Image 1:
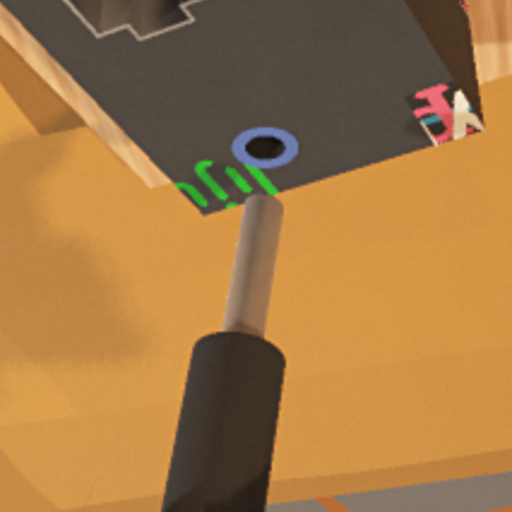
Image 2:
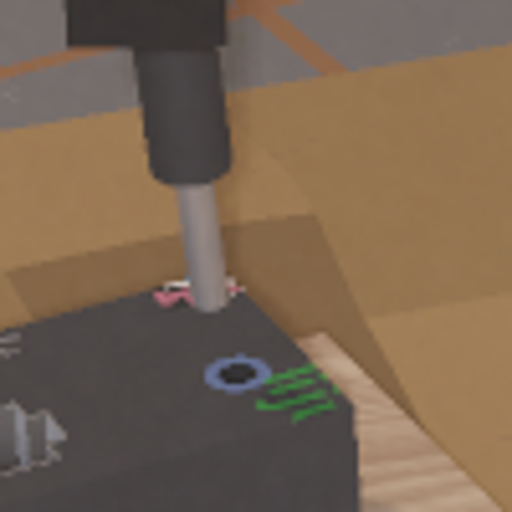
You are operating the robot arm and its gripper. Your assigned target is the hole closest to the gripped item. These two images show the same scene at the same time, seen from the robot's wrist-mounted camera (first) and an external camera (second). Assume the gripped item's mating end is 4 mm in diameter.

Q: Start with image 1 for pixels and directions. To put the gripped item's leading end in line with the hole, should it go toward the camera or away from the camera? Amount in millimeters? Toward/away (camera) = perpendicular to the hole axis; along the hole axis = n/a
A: Away, 2.2 mm

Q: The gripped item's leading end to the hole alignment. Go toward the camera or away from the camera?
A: Away

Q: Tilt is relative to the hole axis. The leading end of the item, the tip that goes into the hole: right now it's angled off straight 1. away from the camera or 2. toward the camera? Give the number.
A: 1

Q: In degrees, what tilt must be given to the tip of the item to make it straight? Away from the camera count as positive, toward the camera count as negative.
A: -2°

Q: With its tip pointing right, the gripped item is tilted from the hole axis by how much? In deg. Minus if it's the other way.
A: 8

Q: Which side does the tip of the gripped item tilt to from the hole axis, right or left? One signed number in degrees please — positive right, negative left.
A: 8
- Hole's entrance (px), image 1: x=265, y=147
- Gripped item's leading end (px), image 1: x=265, y=201
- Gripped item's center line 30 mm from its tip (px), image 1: x=218, y=479
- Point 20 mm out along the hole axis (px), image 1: x=266, y=312
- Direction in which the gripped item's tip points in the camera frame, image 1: [0.12, -0.73, 0.68]
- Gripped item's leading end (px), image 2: x=211, y=304
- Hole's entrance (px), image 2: x=237, y=374
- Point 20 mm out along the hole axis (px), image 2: x=223, y=205
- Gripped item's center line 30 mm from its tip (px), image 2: x=177, y=65
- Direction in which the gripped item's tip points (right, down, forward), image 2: [0.13, 0.85, 0.51]
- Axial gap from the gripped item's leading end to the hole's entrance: 8.5 mm
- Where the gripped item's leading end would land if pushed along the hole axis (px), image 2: x=217, y=375
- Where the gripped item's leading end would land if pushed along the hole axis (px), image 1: x=264, y=134
